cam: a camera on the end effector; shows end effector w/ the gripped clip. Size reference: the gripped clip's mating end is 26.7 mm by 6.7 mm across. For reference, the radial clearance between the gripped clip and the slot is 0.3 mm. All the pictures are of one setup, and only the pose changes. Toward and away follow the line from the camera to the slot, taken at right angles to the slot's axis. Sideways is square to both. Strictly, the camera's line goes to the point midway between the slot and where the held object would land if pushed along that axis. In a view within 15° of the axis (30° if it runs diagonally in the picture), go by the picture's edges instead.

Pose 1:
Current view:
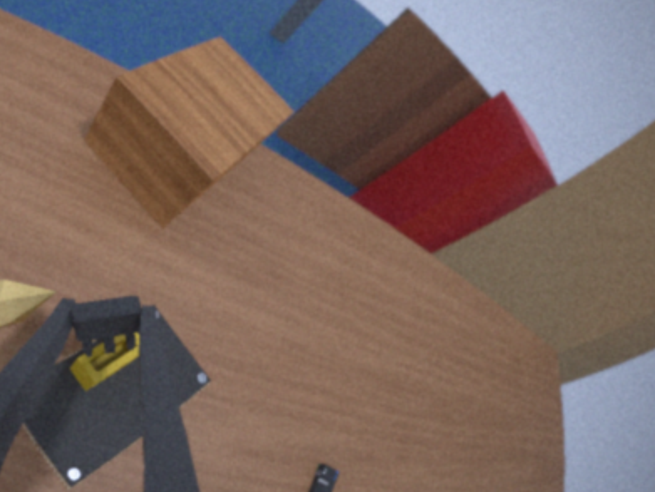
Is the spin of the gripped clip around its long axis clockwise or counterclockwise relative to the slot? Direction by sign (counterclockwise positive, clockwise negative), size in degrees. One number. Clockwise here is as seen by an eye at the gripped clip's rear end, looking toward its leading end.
-28

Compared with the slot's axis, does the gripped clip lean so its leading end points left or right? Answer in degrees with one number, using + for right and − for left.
+17
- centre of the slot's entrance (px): [113, 353]
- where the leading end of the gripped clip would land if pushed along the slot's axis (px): [107, 350]

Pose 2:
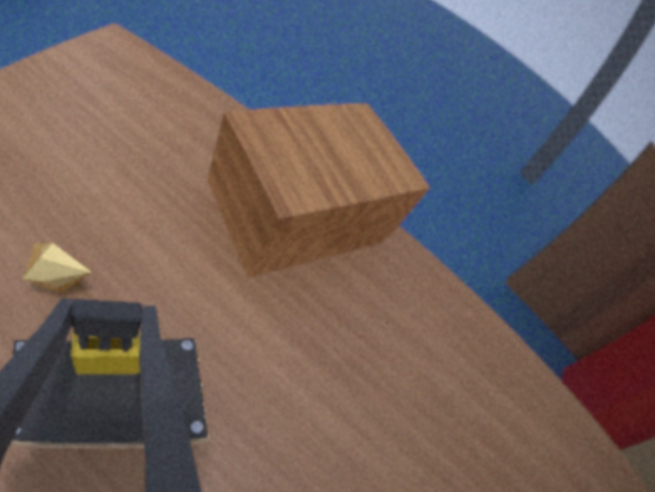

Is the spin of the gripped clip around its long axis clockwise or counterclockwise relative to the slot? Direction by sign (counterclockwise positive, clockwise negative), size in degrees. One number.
-2

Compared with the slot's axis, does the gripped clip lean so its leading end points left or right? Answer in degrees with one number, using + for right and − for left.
-5
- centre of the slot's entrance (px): [106, 343]
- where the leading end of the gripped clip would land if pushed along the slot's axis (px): [104, 346]

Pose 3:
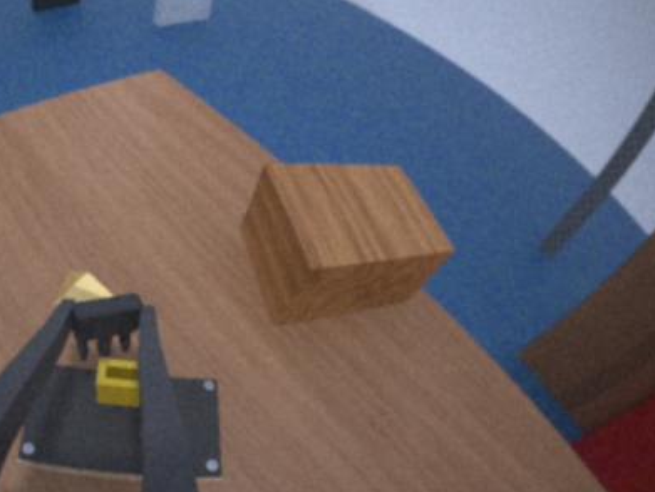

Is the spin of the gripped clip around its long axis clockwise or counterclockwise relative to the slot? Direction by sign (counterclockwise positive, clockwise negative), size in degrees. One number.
+23

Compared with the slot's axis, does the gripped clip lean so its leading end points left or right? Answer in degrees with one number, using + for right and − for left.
-3
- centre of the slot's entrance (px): [132, 374]
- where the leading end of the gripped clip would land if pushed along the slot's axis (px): [103, 363]

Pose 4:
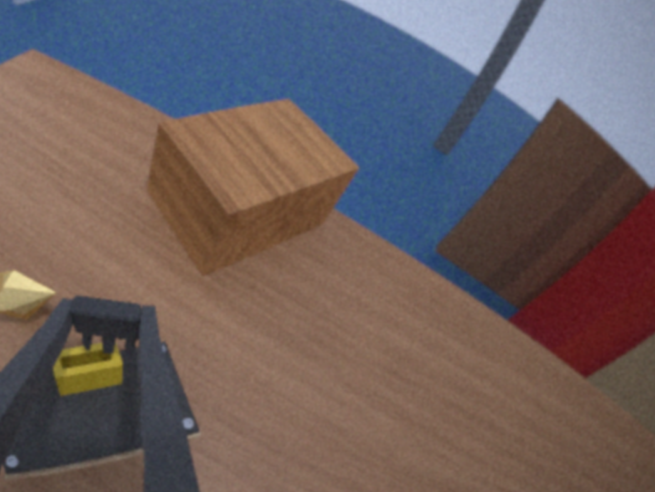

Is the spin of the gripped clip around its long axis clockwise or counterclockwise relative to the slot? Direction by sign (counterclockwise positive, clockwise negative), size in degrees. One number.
-23

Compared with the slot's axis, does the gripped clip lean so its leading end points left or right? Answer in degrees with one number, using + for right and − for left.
+3
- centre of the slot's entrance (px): [86, 358]
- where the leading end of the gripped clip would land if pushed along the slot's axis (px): [109, 355]

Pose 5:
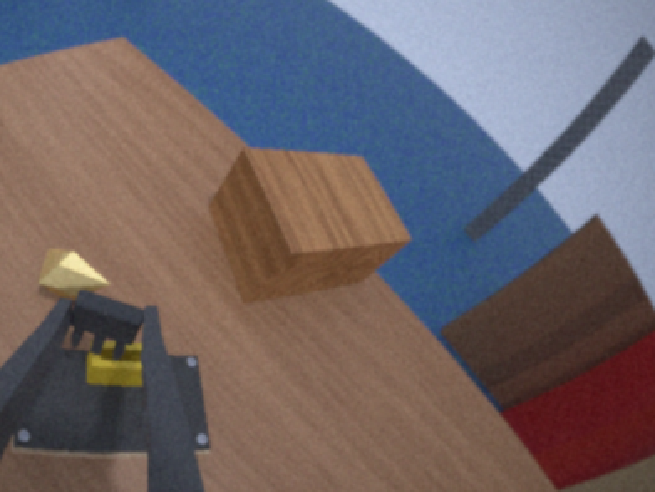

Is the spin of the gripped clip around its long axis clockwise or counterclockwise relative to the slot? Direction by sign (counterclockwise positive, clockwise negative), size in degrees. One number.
-15

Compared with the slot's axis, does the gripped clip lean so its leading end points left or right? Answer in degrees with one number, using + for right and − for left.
-1
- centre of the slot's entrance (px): [125, 355]
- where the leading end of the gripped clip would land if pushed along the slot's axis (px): [93, 355]

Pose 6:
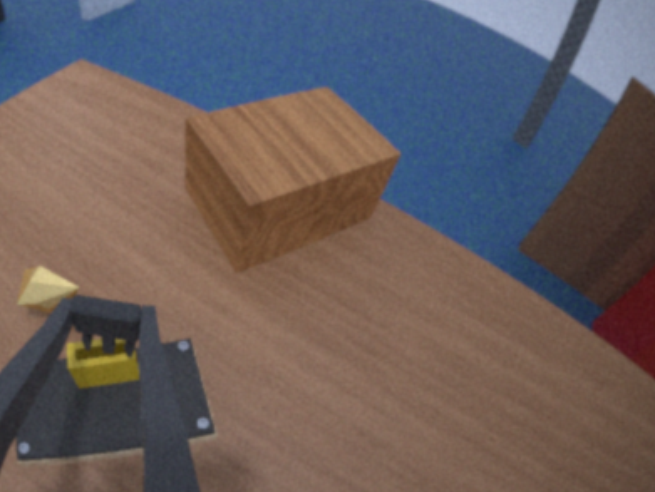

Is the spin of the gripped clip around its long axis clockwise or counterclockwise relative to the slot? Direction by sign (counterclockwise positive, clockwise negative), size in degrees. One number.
-17

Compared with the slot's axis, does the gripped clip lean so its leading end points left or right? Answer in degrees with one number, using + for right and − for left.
-6
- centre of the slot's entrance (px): [100, 351]
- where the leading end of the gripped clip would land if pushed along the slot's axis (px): [111, 354]

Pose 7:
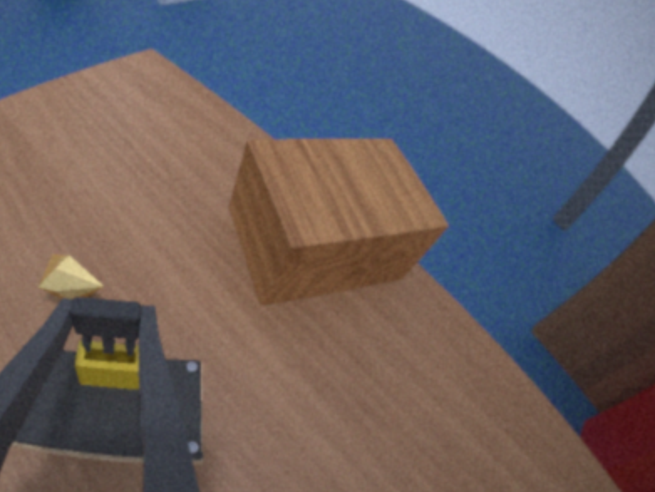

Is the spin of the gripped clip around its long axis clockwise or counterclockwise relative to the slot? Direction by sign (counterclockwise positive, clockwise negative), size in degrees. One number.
0

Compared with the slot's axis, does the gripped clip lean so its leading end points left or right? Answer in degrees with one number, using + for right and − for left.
0
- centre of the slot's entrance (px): [110, 355]
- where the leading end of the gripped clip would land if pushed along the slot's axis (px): [110, 355]

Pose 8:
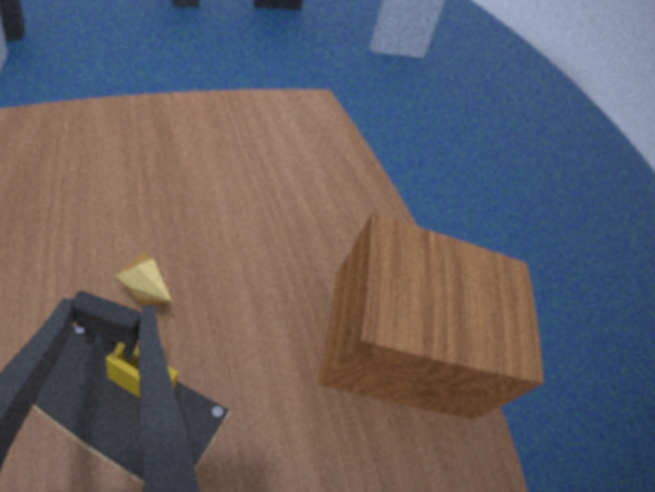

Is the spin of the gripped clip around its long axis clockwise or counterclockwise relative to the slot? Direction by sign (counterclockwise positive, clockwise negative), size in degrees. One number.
+13

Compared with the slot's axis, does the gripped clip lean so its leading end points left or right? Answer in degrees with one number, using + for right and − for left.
+1
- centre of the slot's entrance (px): [141, 365]
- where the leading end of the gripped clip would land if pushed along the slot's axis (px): [111, 357]
